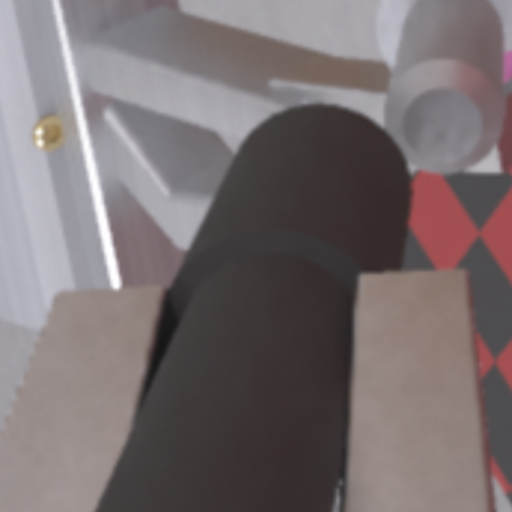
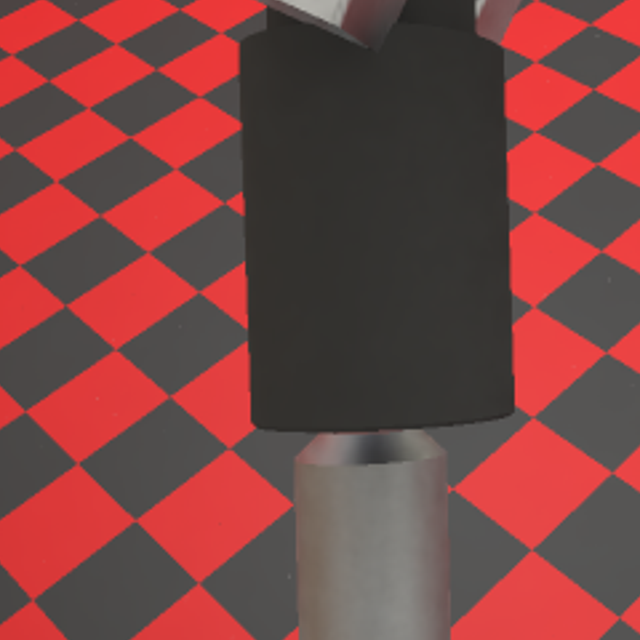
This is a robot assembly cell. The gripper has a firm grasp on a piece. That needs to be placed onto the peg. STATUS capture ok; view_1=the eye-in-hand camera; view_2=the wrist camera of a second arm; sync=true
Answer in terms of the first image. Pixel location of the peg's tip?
(442, 125)

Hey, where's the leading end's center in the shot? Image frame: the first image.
(320, 190)

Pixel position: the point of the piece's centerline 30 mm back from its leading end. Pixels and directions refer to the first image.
(258, 387)

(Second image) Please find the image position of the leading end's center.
(386, 419)

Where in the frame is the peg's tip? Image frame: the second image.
(370, 429)

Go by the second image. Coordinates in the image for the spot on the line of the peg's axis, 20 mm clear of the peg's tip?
(363, 165)

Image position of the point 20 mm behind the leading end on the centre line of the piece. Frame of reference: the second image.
(376, 115)

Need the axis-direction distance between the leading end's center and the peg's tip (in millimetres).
1.8 mm

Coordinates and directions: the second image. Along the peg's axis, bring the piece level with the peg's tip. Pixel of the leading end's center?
(387, 446)

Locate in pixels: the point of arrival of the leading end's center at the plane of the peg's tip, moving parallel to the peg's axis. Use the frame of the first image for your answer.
(323, 181)

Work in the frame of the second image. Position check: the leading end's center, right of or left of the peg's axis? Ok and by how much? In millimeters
Right, 1.1 mm

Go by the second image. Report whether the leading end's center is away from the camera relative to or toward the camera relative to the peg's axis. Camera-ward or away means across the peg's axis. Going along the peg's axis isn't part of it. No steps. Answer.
Toward

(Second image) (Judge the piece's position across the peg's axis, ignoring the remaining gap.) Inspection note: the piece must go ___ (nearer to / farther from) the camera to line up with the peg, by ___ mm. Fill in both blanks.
Farther from, 12.3 mm

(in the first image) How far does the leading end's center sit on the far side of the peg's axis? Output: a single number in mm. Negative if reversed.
7.7

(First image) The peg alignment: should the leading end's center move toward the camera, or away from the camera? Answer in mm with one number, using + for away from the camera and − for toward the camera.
-7.7
